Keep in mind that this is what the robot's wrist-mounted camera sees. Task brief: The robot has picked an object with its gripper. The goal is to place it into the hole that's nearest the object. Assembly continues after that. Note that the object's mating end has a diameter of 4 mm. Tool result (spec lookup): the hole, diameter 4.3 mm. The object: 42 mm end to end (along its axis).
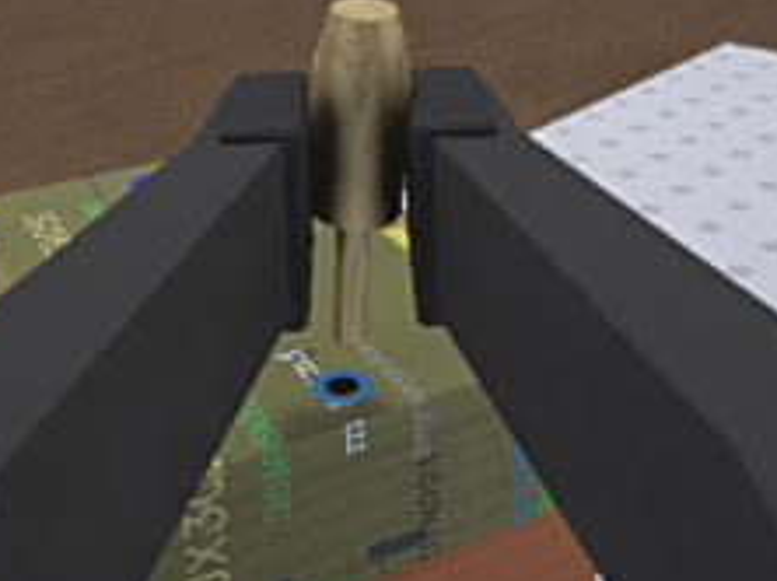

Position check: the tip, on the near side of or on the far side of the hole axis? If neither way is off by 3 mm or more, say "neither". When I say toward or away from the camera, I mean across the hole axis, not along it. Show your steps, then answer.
Tip at (348, 340), hole at (342, 386)
Gap along the axis ≈ 7.1 mm
Pushed straight in, it lands at (350, 395)
Its miss has a component of 9.4 px to the near side
Scale that way ≈ 4.71 px/mm
Offset = 9.4 / 4.71 = 2.0 mm
Answer: neither

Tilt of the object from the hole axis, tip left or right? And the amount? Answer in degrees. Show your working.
Tip at (348, 340)
30 mm back along its center line: (359, 109)
If it were straight, that would be at (340, 98)
The difference has a component of 18.5 px right
At about 8.97 px/mm, that's 18.5 / 8.97 = 2.1 mm
Its upper end leans asin(2.1 / 30) = 4° that way, so its tip points left
Answer: left, 4°

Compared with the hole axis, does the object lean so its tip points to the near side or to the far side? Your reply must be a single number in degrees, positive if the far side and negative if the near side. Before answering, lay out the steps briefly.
Tip at (348, 340)
30 mm back along its center line: (359, 109)
If it were straight, that would be at (340, 98)
The difference has a component of 9.2 px to the near side
At about 2.97 px/mm, that's 9.2 / 2.97 = 3.1 mm
Its upper end leans asin(3.1 / 30) = 6° that way, so its tip points to the far side
Answer: 6

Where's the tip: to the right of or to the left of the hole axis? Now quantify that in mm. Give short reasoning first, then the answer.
Tip at (348, 340), hole at (342, 386)
Gap along the axis ≈ 7.1 mm
Pushed straight in, it lands at (350, 395)
Its miss has a component of 8.0 px right
Scale that way ≈ 8.33 px/mm
Offset = 8.0 / 8.33 = 1.0 mm
Answer: right, 1.0 mm

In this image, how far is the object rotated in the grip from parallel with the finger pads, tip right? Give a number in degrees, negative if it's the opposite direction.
-4

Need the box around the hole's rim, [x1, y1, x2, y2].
[324, 376, 359, 396]

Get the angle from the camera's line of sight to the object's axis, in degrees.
54°
